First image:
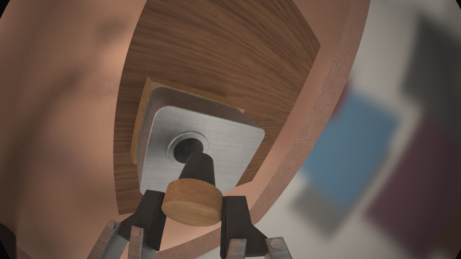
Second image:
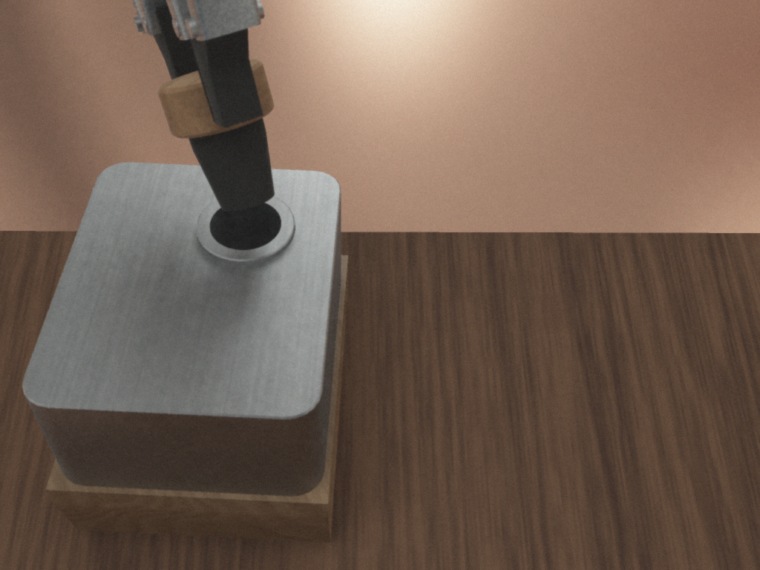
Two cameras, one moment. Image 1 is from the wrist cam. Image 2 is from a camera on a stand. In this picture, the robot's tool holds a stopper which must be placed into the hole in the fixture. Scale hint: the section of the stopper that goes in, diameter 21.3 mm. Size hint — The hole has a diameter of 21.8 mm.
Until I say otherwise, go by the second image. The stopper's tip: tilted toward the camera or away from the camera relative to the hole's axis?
Toward
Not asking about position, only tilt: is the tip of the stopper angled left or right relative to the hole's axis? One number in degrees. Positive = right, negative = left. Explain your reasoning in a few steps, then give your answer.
Tip at [248, 200]
20 mm back along its center line: [227, 134]
If it were straight, that would be at [242, 147]
The difference has a component of 12.8 px left
At about 3.63 px/mm, that's 12.8 / 3.63 = 3.5 mm
Its back end leans asin(3.5 / 20) = 10° that way, so its tip points right
So: 10
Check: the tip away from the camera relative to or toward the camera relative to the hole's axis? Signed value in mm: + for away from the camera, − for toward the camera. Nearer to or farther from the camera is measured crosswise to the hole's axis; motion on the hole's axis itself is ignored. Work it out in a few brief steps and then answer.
The second image: tip at [248, 200], hole at [245, 224]
The first image: tip at [200, 161], hole at [188, 151]
Let g be the gap along the axis, d the offset away from the second image's camera, and s the offset to the right in the second image
s ≈ 1.5 mm
In the second image it looks 6.6 mm out along the axis: 0.71 g + 0.7 d = 6.6
In the first image it looks 8.8 mm out along the axis: 0.66 g - 0.34 d - 0.67 s = 8.8
Solving: g = 12.9 mm, d = -3.7 mm
So: -3.7
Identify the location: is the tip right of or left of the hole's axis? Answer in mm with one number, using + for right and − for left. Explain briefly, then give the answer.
Tip at [248, 200], hole at [245, 224]
Gap along the axis ≈ 13.1 mm
Pushed straight in, it lands at [251, 232]
Its miss has a component of 5.0 px right
Scale that way ≈ 3.32 px/mm
Offset = 5.0 / 3.32 = 1.5 mm
So: 1.5
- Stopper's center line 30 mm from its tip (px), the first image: [193, 204]
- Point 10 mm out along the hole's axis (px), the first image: [193, 160]
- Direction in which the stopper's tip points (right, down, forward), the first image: [0.00, -0.59, 0.81]
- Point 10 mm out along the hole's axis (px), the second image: [242, 200]
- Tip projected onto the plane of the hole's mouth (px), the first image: [194, 149]
